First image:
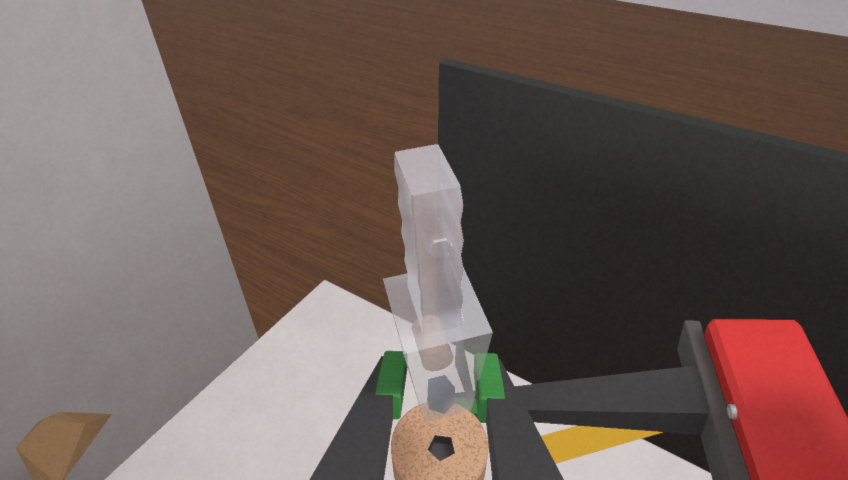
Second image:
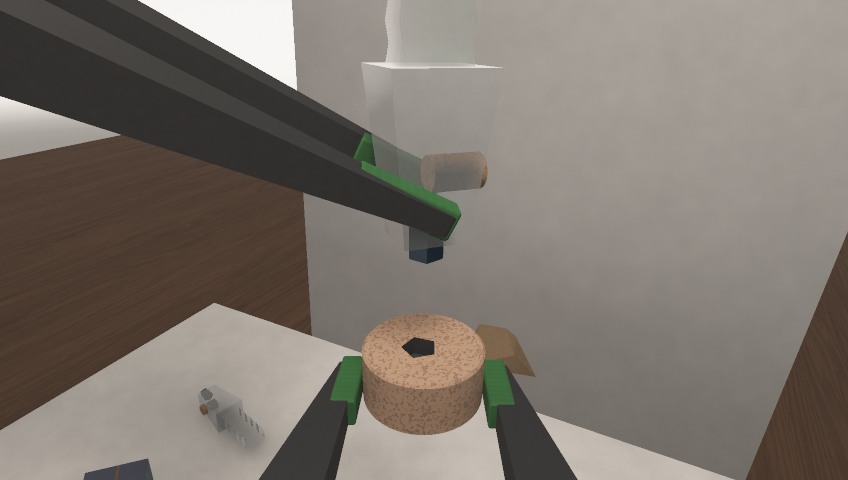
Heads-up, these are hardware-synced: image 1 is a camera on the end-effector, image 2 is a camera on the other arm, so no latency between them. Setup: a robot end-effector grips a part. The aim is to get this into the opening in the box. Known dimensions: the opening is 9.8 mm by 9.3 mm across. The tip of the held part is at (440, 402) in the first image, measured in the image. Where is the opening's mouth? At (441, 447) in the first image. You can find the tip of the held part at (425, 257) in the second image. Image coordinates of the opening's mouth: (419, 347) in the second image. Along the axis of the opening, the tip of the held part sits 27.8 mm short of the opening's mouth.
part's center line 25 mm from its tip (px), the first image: (437, 355)
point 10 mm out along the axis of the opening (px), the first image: (442, 433)
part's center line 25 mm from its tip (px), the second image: (427, 161)
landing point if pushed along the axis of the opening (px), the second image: (423, 345)
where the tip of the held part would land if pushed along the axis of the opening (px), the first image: (439, 443)
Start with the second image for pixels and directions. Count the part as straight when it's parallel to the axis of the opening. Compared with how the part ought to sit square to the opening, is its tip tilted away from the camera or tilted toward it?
Toward it
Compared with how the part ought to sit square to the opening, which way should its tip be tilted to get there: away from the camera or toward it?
Away from the camera
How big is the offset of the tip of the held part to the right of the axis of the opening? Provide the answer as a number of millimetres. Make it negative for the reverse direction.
1.2
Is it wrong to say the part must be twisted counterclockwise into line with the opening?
Yes
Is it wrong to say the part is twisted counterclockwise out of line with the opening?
No
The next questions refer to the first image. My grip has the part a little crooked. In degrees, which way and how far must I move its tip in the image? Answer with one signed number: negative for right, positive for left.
3°
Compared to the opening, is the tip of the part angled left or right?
Right.
